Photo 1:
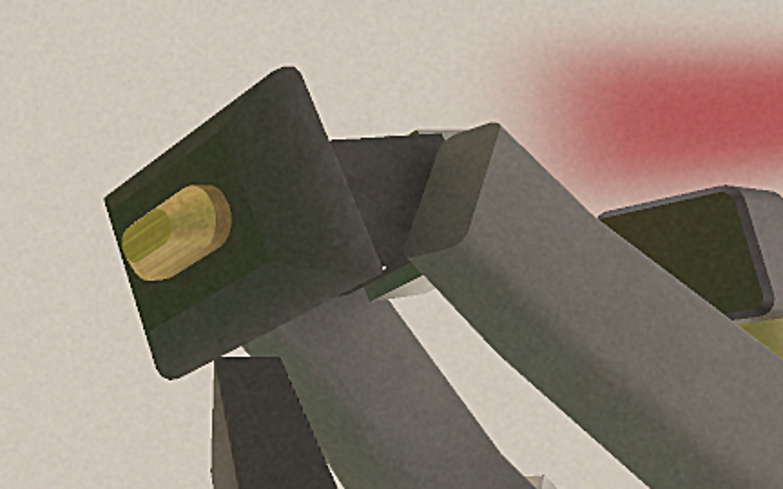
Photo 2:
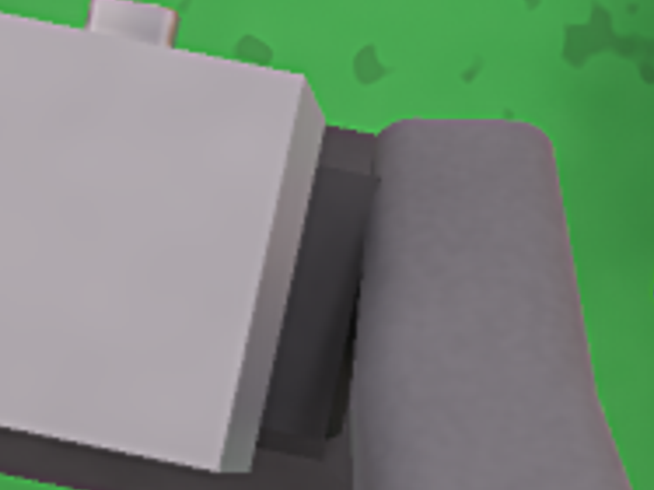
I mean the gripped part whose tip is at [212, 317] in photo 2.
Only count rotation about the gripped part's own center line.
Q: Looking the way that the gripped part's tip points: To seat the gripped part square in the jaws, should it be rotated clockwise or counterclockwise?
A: counterclockwise
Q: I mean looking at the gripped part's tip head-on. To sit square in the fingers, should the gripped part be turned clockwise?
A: yes
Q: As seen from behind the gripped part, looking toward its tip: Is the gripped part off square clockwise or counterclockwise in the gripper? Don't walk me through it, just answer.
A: clockwise
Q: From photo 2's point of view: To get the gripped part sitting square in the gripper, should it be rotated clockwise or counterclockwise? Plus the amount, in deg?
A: counterclockwise, 11 degrees
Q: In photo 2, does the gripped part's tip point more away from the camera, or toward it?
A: away
